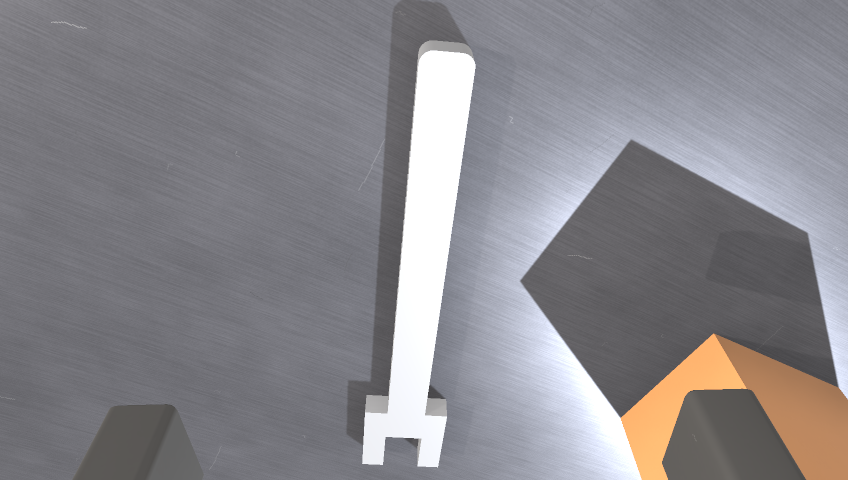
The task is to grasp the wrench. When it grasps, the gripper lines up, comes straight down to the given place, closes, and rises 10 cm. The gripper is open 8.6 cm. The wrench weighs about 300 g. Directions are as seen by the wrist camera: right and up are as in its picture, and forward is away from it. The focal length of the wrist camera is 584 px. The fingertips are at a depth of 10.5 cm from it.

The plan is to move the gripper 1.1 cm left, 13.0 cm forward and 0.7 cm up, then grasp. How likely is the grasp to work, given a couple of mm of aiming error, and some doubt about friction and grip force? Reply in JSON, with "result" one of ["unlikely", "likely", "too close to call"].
{"result": "likely"}

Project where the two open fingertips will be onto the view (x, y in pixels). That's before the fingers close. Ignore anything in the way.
(293, 312) and (507, 307)

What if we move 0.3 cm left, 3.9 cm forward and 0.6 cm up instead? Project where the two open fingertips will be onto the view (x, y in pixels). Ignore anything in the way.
(243, 363) and (592, 354)

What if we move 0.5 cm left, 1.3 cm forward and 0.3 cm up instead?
(194, 404) and (618, 393)
